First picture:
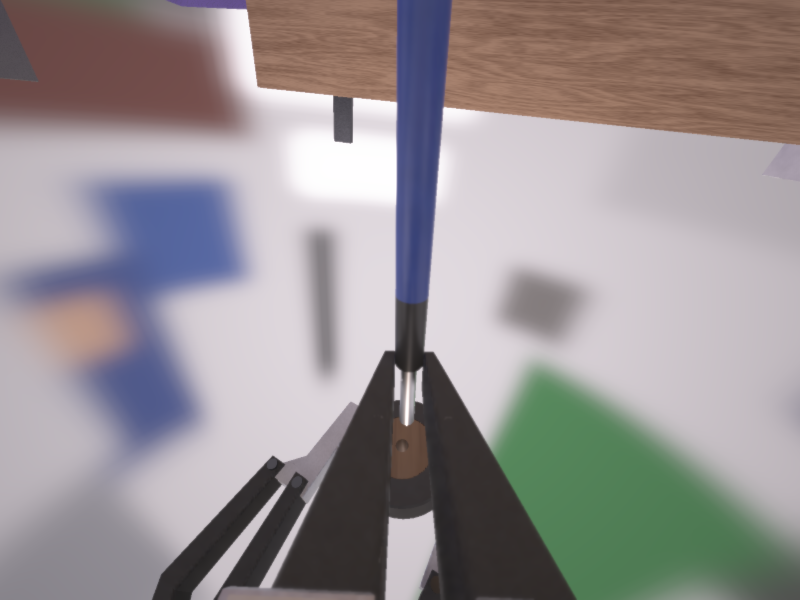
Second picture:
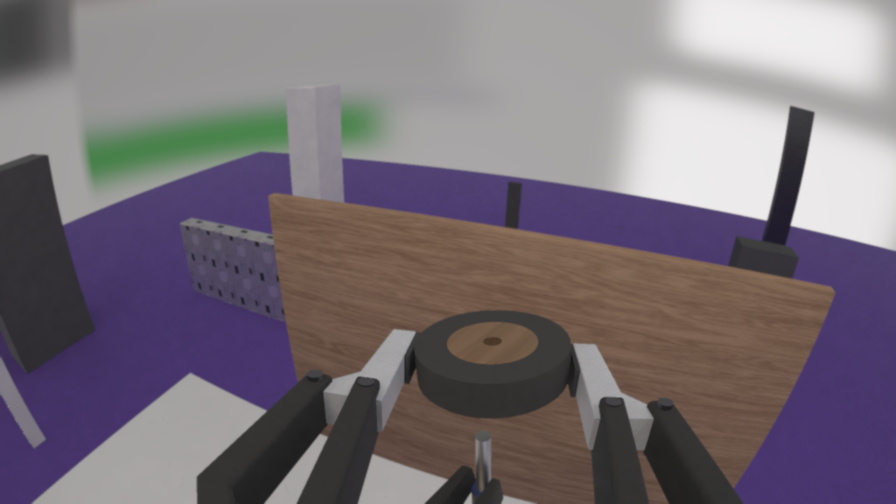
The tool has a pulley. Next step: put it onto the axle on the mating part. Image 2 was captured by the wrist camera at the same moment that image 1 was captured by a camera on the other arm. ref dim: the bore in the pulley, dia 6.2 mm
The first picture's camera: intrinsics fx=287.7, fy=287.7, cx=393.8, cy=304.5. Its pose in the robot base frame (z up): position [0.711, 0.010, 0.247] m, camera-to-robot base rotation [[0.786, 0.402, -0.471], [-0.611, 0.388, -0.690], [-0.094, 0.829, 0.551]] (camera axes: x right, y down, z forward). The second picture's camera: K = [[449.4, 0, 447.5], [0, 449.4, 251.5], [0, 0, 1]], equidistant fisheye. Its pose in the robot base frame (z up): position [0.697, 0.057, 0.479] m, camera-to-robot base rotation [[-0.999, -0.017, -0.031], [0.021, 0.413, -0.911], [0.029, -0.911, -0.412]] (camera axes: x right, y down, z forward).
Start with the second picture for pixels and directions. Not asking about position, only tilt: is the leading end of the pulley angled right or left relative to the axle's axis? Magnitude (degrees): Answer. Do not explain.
right, 1°

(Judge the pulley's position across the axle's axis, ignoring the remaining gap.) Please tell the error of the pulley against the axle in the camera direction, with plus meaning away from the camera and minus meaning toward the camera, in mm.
+3.2 mm

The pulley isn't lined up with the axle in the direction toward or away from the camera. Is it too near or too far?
Too far

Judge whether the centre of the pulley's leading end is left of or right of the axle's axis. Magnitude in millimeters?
right, 3.6 mm

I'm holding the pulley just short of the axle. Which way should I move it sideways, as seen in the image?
Left.
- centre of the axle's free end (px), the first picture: (406,418)
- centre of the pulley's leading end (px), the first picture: (402,445)
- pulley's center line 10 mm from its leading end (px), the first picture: (403,455)
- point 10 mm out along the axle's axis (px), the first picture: (406,433)
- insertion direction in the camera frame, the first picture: [0.00, -0.84, -0.54]
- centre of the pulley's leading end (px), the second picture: (493,374)
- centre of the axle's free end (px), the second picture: (483,436)
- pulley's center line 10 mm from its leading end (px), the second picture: (492,349)
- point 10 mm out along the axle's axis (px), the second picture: (483,416)
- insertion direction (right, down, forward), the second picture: [0.05, 0.93, 0.37]
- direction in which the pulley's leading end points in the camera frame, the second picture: [0.06, 0.96, 0.27]
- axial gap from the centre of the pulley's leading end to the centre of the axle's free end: 27.1 mm
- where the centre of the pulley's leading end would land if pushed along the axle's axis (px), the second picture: (492,430)
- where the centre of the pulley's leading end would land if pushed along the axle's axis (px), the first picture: (403,409)
